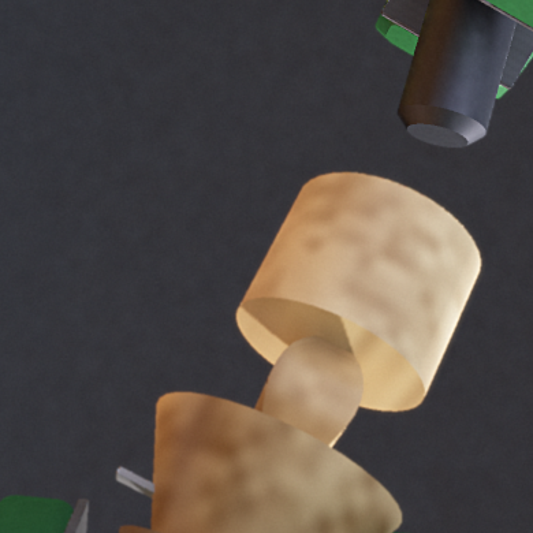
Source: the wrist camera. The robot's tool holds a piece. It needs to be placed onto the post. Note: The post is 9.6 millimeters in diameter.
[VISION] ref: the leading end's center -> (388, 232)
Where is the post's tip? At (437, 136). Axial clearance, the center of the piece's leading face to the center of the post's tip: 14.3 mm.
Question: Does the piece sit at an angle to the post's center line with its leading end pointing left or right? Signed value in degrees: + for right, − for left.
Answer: 8
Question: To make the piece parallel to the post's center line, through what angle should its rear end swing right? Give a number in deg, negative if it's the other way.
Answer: 8
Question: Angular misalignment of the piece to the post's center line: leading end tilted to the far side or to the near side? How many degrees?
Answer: 17° to the far side
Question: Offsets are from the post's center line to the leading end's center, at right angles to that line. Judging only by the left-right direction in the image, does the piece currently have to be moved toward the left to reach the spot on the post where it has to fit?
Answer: No
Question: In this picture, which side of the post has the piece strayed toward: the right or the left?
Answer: It has strayed toward the left.
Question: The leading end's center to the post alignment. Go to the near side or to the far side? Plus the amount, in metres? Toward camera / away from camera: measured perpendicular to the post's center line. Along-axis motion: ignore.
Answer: 0.0124 m to the far side
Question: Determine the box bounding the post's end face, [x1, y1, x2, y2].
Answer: [407, 123, 467, 147]
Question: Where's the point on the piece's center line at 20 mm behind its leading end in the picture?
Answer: (300, 412)
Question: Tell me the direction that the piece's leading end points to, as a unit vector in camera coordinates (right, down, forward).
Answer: [0.45, -0.80, 0.39]
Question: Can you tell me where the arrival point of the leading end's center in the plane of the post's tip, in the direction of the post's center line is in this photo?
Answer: (427, 92)
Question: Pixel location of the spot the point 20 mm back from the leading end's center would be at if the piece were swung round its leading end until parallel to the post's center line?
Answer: (329, 436)
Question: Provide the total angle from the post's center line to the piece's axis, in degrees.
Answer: 19
